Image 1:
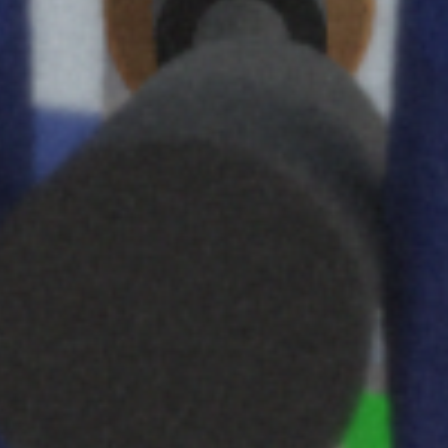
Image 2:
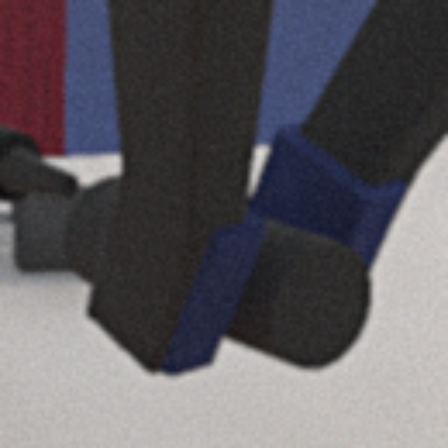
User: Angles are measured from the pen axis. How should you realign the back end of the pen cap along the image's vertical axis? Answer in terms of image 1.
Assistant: Tilt it down
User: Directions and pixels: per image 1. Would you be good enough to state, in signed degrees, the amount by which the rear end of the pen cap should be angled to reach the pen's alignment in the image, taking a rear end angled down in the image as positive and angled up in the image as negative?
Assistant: +2°
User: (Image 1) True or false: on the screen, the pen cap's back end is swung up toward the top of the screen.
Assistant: True
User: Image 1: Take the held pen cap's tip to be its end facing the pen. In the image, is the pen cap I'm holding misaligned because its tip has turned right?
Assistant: Yes
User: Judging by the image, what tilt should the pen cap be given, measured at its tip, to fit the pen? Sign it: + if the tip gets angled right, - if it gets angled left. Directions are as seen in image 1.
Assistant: -5°
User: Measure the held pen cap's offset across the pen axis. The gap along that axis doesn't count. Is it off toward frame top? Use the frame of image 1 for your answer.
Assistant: No
